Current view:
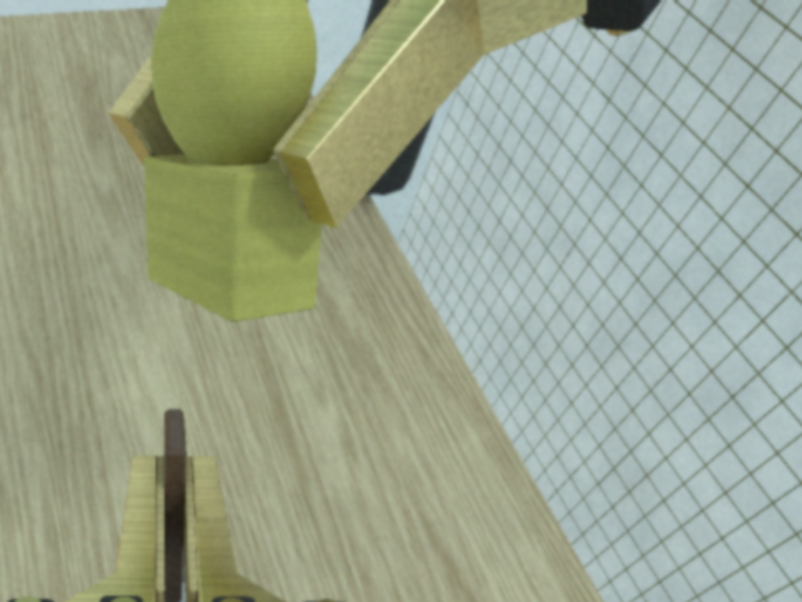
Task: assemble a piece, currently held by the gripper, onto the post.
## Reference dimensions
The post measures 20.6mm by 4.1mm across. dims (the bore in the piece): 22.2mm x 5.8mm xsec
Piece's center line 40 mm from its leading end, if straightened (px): (240, 16)
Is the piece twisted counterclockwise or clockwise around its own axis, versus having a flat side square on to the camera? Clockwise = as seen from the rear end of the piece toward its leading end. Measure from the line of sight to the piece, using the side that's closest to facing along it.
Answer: Counterclockwise
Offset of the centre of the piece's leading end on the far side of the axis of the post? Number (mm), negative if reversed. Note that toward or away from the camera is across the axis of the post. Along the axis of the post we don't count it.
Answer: -3.1
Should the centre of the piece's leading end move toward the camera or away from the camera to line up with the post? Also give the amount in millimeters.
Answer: Away, 3.1 mm
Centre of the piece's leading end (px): (225, 292)
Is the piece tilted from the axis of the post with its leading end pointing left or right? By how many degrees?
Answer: Right, 2 deg
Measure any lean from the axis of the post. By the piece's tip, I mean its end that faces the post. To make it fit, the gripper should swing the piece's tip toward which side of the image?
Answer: Left
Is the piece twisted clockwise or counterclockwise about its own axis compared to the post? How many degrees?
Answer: Counterclockwise, 25 deg
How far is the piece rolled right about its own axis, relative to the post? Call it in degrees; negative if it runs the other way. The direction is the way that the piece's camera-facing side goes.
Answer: 25
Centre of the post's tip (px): (175, 426)
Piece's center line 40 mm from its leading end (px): (231, 16)
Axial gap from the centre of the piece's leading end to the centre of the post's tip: 27.3 mm
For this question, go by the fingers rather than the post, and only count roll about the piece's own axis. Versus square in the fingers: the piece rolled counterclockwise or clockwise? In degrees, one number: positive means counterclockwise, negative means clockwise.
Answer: -14
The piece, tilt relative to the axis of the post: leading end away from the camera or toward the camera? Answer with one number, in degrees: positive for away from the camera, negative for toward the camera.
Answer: 0
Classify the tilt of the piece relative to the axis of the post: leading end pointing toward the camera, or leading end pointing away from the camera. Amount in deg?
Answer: 0 deg
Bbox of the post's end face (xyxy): [168, 408, 182, 447]
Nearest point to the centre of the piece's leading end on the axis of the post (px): (178, 287)
